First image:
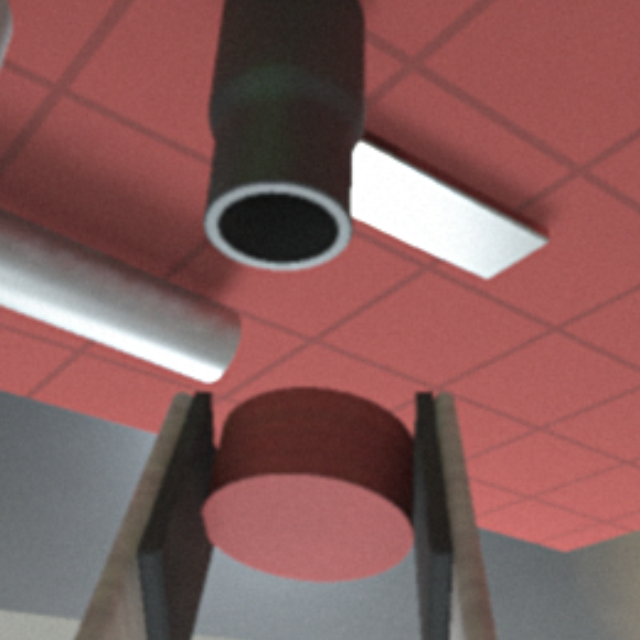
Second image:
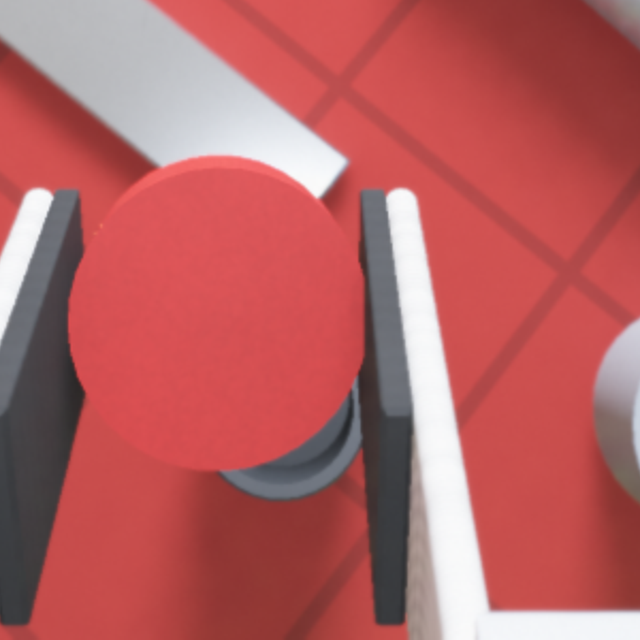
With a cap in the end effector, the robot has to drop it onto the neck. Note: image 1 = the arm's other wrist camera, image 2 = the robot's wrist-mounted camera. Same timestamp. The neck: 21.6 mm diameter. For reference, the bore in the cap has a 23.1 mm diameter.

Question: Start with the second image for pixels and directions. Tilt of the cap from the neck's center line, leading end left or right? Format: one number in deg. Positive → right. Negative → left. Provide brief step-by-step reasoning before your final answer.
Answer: Leading end at (218, 288)
10 mm back along its center line: (219, 310)
If it were straight, that would be at (211, 289)
The difference has a component of 7.8 px right
At about 10.7 px/mm, that's 7.8 / 10.7 = 0.7 mm
Its rear end leans asin(0.7 / 10) = 4° that way, so its leading end points left
Answer: -4
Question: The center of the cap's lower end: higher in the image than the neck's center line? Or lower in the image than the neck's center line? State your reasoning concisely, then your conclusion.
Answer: Leading end at (218, 288), neck at (280, 406)
Gap along the axis ≈ 27.0 mm
Pushed straight on, it lands at (232, 287)
Its miss has a component of 119.6 px toward the top of the picture
Scale that way ≈ 8.55 px/mm
Offset = 119.6 / 8.55 = 14.0 mm
Answer: Higher
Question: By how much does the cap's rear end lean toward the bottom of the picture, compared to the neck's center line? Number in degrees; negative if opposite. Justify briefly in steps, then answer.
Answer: Leading end at (218, 288)
10 mm back along its center line: (219, 310)
If it were straight, that would be at (211, 289)
The difference has a component of 21.1 px toward the bottom of the picture
At about 11.05 px/mm, that's 21.1 / 11.05 = 1.9 mm
Its rear end leans asin(1.9 / 10) = 11° that way, so its leading end points toward the top of the picture
Answer: 11
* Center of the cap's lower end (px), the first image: (318, 445)
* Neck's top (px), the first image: (278, 229)
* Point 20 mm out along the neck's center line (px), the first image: (269, 352)
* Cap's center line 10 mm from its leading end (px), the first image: (309, 510)
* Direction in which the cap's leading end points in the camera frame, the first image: [0.07, -0.69, 0.72]
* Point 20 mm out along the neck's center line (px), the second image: (278, 426)
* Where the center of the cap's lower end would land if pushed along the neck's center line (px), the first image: (324, 282)
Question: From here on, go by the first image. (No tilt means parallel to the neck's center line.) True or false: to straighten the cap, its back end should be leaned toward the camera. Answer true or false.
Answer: false
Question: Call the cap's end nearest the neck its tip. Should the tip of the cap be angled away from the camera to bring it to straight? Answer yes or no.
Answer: no
